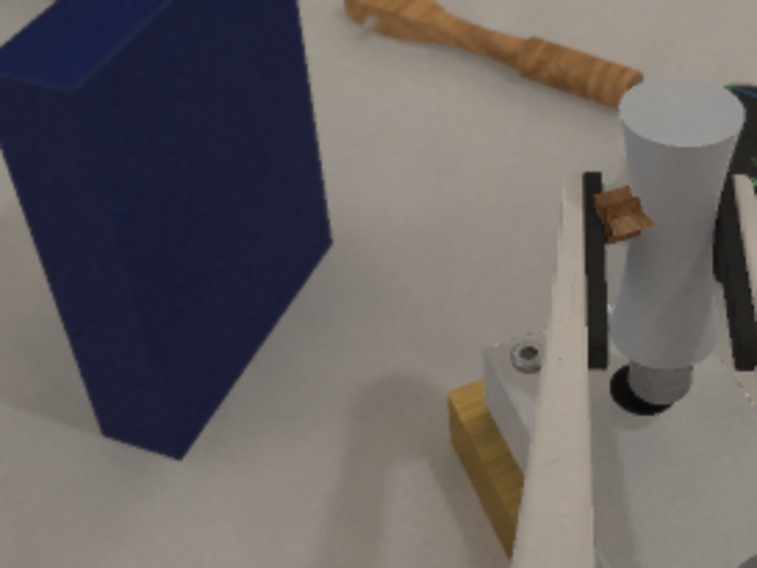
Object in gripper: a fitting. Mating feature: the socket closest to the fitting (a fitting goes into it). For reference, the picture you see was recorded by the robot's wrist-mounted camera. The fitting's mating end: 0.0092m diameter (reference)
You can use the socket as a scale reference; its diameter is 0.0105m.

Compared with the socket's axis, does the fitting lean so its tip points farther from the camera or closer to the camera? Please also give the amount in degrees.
4° closer
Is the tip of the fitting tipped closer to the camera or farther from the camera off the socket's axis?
Closer
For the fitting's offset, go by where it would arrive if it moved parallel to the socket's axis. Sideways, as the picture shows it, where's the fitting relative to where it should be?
Too far right
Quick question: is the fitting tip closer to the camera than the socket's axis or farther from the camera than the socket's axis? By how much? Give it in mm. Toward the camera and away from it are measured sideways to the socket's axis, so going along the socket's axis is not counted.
5 mm closer
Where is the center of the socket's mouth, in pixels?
(643, 388)
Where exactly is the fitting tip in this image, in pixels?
(659, 381)
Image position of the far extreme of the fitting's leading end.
(661, 360)
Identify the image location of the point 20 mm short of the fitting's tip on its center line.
(668, 279)
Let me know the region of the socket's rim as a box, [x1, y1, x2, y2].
[609, 361, 677, 415]
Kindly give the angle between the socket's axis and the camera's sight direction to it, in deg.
39
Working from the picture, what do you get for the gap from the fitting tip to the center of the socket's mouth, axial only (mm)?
8
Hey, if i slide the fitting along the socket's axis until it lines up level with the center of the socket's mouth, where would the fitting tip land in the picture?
(656, 415)
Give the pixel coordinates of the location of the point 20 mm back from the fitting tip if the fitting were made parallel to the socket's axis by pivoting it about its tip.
(668, 286)
